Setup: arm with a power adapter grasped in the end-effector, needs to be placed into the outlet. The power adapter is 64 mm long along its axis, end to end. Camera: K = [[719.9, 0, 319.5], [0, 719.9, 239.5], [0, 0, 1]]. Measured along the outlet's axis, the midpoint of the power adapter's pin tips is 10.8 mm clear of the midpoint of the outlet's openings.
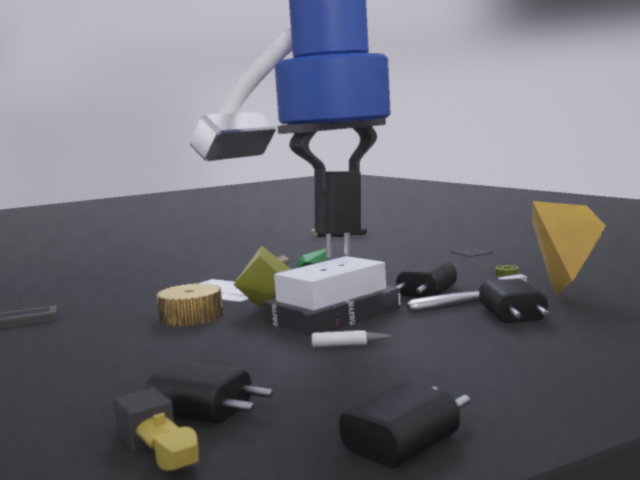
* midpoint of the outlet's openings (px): (332, 267)
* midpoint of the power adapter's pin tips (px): (337, 255)
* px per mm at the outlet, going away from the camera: 0.3
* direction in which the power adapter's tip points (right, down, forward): [0.00, 0.99, 0.12]
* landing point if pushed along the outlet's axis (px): (338, 269)

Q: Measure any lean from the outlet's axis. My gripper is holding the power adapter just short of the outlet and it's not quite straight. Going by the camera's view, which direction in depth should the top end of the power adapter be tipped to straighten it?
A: Toward the camera

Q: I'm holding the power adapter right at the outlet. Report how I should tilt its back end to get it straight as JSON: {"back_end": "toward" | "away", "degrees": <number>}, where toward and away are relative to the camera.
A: {"back_end": "toward", "degrees": 3}

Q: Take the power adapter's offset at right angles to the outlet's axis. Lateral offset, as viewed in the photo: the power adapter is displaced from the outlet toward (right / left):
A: Right

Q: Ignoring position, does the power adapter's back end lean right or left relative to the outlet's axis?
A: right

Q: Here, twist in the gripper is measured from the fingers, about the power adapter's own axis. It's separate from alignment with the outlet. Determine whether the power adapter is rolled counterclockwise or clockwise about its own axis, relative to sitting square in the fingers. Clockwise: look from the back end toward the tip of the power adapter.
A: clockwise

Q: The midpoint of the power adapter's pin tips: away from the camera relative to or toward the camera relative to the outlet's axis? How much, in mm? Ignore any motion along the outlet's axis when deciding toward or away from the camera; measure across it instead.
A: Can't tell exactly from this view: probably between 13 mm toward and 2 mm away. I'd look again from closer, or from another side.

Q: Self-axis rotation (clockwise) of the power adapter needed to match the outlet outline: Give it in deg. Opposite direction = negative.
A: 0
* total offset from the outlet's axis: 8 mm
